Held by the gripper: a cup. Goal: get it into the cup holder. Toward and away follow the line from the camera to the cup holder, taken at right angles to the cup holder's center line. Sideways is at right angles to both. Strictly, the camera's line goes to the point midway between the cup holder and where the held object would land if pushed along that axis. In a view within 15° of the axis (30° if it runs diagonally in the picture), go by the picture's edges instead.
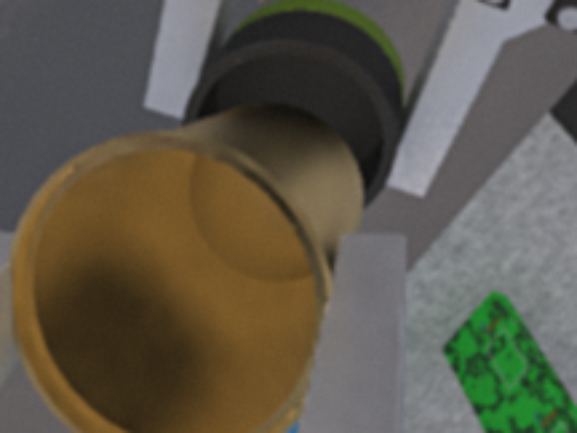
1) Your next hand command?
Swing the cup's rear end 13° to the right and 8° away from the viewer, pivoting on its leading end. Move the cup 2.1 mm toward the viewer. Then guide it straight in.

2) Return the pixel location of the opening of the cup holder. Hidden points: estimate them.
(289, 140)

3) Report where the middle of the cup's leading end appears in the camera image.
(273, 193)

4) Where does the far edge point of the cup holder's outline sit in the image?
(259, 217)

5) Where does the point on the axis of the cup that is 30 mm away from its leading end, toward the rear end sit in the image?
(190, 278)

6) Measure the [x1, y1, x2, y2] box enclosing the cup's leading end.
[187, 102, 362, 284]

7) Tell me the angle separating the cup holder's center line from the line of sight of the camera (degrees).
33°

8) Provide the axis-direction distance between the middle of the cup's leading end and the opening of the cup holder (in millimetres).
14.0 mm

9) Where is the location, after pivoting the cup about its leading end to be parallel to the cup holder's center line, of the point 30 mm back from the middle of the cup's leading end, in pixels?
(225, 320)

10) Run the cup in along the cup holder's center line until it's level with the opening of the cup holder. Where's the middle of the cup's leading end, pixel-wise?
(289, 151)

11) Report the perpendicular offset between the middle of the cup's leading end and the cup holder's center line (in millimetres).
2.2 mm
